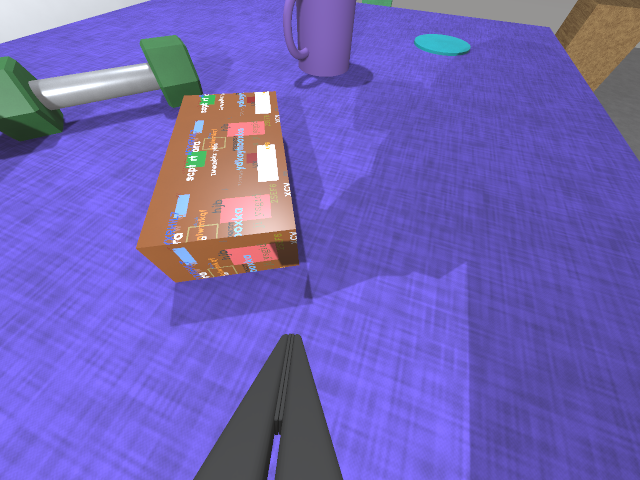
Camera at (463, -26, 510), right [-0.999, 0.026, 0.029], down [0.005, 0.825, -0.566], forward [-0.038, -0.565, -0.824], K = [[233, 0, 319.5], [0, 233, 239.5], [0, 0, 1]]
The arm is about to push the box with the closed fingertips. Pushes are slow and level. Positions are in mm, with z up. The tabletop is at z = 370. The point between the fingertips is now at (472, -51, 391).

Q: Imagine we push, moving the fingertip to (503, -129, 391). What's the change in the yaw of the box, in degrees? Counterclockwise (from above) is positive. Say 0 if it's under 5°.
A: 0
